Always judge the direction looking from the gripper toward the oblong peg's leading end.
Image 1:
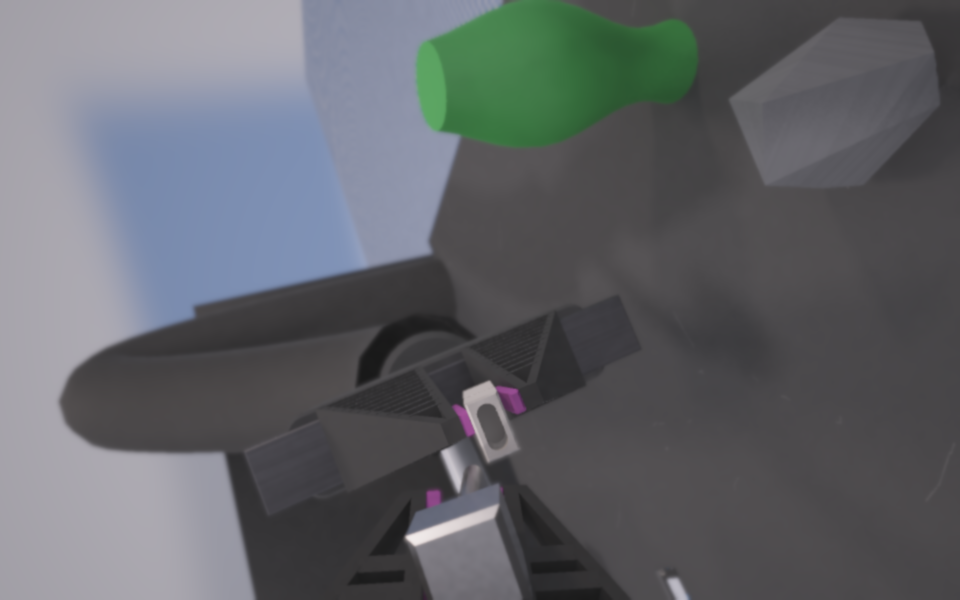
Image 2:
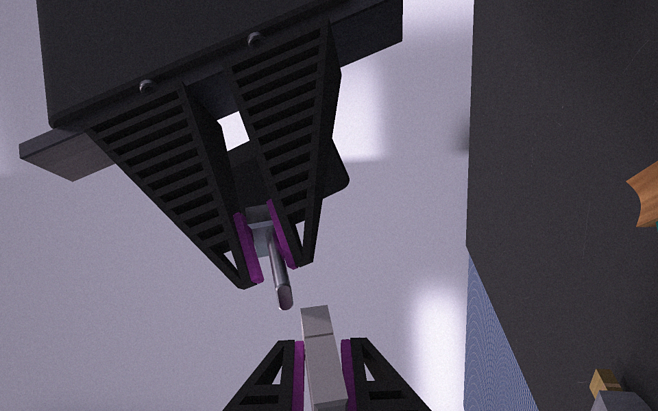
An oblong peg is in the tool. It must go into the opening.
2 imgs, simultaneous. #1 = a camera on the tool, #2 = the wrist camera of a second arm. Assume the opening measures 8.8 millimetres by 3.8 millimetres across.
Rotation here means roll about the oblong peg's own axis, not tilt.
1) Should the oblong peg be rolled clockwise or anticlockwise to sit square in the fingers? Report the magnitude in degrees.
17 degrees clockwise
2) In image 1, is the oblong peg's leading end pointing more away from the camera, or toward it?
away
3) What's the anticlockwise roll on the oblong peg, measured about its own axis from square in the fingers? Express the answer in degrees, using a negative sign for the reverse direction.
17
